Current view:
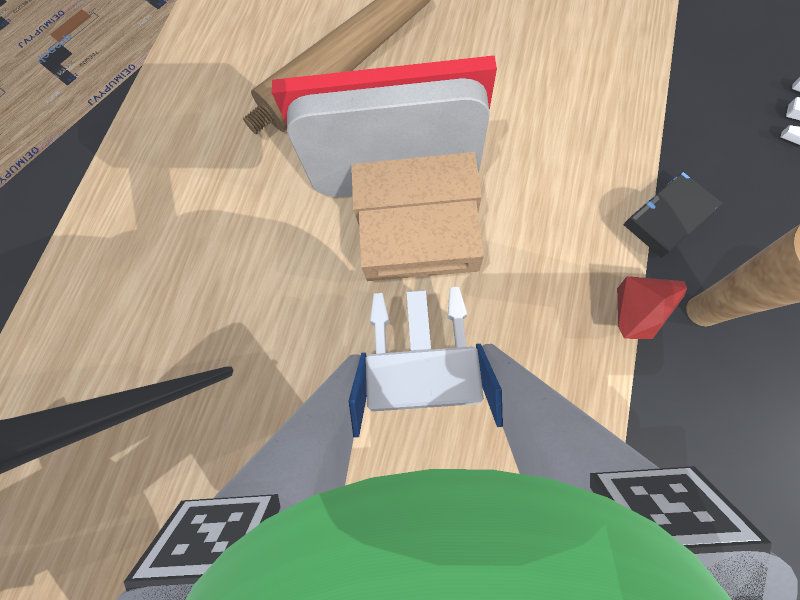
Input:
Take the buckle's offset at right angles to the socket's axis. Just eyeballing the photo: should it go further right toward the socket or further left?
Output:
It should go further right.
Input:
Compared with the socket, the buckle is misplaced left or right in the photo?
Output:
Left
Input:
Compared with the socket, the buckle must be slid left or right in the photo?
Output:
Right
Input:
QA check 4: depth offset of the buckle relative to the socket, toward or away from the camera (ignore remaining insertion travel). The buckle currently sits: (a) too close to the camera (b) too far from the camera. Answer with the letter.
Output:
a
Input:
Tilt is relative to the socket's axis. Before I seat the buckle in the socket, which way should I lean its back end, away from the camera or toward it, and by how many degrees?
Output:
Away from the camera, by 4.4 degrees.
